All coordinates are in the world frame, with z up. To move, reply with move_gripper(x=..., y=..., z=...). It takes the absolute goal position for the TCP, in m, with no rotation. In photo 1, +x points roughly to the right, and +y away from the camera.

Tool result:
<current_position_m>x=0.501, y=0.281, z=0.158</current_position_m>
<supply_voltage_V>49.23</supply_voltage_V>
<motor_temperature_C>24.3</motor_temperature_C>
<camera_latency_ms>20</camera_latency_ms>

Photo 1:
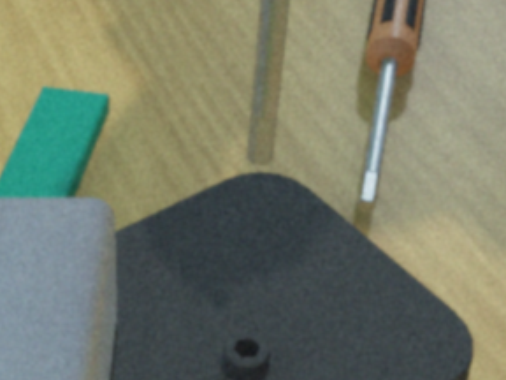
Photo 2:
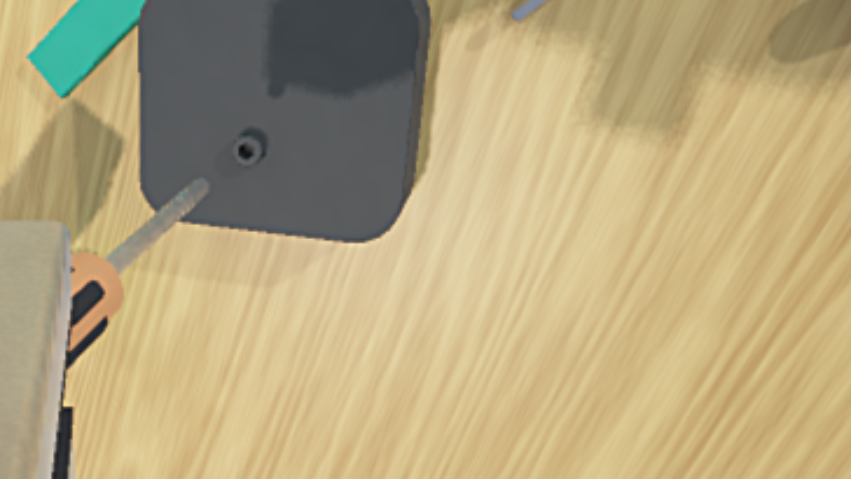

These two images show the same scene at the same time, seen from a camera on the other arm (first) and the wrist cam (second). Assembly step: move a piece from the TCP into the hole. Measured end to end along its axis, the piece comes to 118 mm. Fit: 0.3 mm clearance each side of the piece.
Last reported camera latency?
20 ms
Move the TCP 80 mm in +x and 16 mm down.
move_gripper(x=0.581, y=0.281, z=0.142)
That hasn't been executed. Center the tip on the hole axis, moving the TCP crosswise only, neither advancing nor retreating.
move_gripper(x=0.500, y=0.279, z=0.158)
